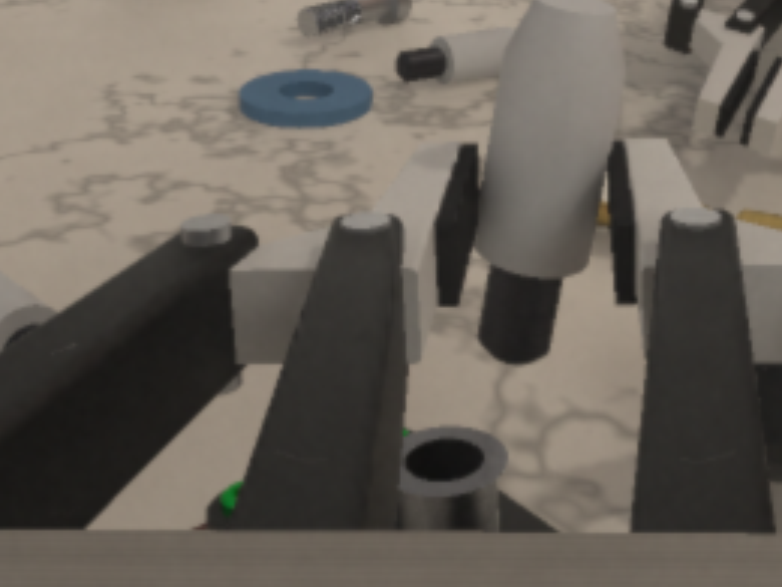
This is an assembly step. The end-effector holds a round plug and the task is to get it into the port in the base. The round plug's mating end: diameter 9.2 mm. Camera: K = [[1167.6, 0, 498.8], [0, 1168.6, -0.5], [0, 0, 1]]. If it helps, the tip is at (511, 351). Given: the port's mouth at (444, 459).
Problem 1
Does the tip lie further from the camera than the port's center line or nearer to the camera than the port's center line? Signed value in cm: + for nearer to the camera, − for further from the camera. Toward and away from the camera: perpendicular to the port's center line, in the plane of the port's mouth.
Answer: -0.74

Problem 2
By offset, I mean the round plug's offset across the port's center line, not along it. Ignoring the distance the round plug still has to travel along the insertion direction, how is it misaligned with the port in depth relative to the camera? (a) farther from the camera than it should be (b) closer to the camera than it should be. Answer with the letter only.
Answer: a

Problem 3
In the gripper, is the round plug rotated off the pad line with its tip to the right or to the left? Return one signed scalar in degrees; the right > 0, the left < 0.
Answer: -11.7

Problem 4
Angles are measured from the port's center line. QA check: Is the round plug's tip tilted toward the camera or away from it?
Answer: The tip is tilted 5.2° away from the camera.

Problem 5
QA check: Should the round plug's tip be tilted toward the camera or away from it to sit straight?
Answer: The tip should be tilted 5.2° toward the camera.

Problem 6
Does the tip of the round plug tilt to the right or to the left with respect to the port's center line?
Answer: Left

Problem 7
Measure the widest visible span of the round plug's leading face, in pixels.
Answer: 51 px

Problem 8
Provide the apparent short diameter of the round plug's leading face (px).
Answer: 27 px

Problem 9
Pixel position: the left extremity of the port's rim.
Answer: (404, 462)

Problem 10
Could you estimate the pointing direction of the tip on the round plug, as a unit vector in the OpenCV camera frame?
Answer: [-0.16, 0.96, 0.24]

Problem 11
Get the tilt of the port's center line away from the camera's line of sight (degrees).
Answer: 59.6°

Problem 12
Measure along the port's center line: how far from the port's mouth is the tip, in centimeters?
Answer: 0.98 cm

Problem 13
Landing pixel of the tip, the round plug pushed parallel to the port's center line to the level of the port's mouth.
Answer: (514, 423)
